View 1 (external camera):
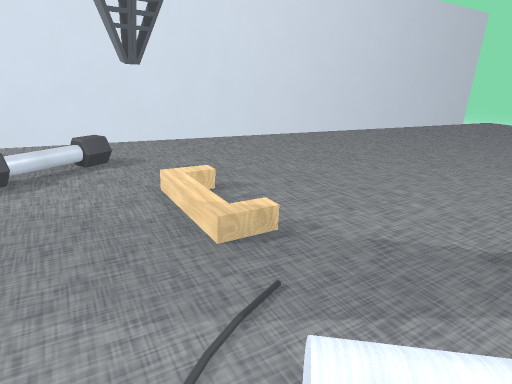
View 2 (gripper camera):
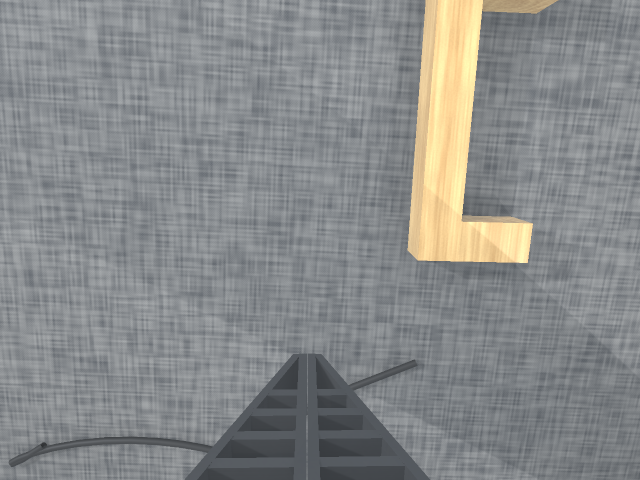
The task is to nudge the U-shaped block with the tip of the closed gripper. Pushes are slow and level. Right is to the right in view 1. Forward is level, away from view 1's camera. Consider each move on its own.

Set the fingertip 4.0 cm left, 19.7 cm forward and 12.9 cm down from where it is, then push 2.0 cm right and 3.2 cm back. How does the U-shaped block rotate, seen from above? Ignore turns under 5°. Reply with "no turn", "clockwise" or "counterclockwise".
no turn

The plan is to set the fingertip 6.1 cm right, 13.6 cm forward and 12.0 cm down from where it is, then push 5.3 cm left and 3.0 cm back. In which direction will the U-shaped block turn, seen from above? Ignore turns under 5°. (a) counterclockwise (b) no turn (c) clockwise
b

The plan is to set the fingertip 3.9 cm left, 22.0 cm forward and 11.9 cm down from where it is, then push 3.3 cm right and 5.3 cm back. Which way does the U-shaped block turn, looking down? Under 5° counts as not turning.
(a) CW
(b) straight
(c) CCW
b

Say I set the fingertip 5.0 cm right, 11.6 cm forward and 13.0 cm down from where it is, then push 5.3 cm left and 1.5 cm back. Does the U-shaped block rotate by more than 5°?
Yes.

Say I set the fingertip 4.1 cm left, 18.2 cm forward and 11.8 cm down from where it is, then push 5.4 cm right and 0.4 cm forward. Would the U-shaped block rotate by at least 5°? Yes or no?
Yes

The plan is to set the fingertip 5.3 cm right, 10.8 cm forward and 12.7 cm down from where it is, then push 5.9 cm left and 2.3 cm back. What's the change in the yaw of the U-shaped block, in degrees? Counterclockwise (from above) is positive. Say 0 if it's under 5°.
-31

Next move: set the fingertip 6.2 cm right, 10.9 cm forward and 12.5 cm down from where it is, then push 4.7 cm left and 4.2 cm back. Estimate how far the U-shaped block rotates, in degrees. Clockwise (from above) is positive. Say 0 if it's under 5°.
24

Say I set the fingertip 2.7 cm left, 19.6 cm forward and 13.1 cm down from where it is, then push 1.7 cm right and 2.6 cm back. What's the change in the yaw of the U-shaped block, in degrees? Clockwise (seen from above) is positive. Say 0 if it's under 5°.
0

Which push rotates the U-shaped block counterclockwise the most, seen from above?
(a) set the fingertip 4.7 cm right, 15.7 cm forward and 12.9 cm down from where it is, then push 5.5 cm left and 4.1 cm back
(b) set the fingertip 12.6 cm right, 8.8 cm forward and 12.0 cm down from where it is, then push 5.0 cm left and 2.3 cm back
(a)
